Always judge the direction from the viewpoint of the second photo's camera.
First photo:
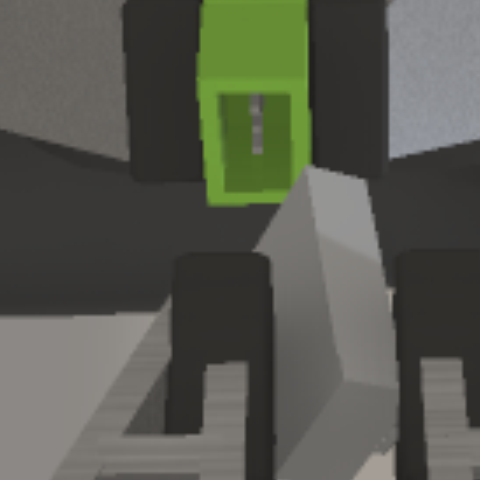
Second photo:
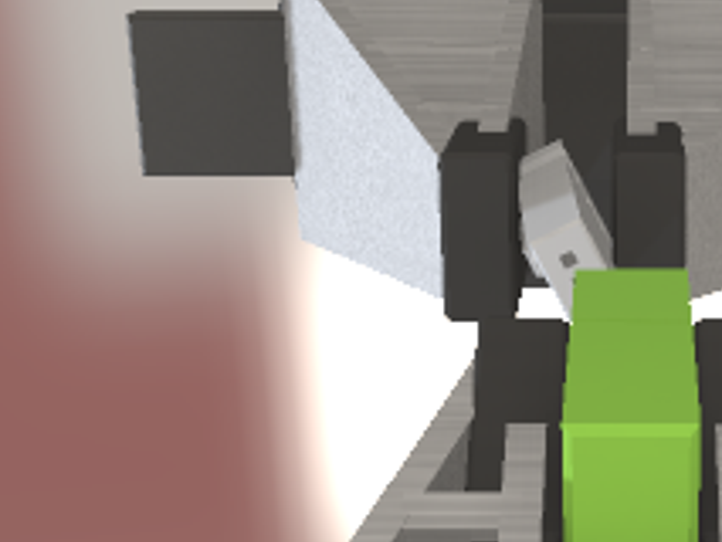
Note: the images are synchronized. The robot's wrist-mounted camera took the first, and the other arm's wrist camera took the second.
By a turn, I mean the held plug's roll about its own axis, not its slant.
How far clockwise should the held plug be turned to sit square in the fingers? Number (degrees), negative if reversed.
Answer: 26
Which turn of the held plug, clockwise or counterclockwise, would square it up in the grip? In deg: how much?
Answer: Clockwise, 26°
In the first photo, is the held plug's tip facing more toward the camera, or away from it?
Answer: Away
